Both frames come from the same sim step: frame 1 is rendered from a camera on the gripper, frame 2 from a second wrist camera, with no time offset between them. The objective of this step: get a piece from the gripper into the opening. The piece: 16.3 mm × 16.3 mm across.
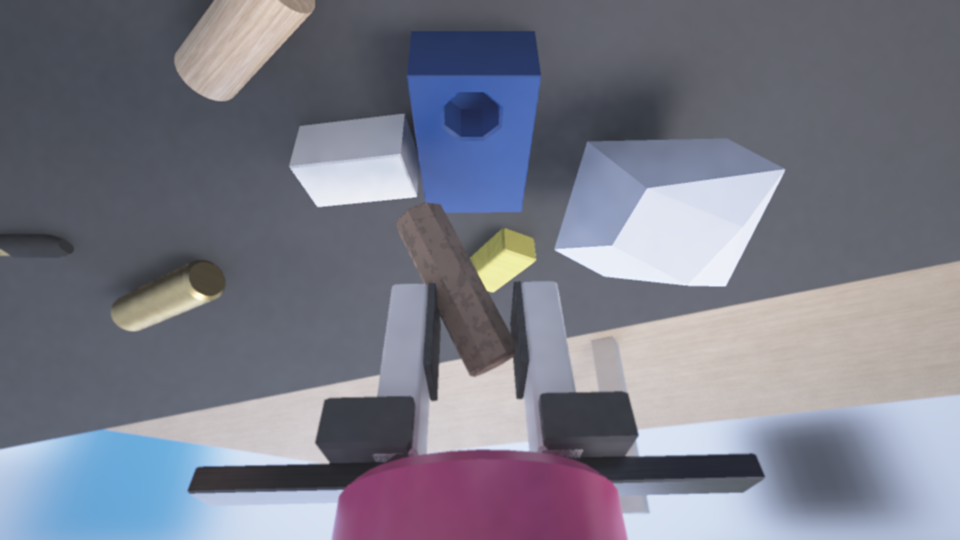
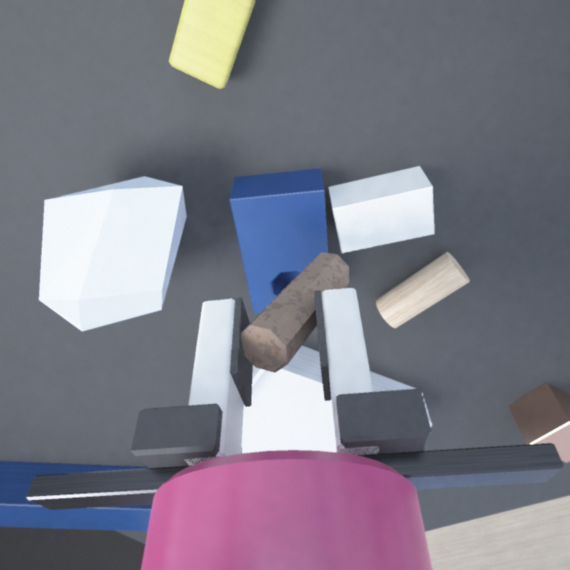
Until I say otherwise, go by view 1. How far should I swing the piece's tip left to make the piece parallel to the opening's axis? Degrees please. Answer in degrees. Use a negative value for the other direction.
-27

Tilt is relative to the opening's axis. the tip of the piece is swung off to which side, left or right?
left

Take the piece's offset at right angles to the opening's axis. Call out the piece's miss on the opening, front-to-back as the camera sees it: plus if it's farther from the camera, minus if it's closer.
+25 mm

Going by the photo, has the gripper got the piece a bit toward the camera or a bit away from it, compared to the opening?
A bit away from the camera, 25 mm.

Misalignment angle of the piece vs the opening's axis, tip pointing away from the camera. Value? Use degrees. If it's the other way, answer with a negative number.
-8

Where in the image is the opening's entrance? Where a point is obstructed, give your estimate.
(471, 117)

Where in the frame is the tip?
(418, 215)

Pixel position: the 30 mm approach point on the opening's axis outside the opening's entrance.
(472, 189)

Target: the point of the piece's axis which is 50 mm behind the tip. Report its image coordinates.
(485, 345)

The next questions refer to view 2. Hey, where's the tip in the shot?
(330, 270)

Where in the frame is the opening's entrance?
(290, 287)

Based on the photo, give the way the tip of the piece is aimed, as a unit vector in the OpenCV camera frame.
[0.45, -0.45, 0.77]

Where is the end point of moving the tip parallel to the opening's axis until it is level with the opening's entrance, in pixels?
(326, 242)

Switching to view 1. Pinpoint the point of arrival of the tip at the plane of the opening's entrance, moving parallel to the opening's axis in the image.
(420, 170)
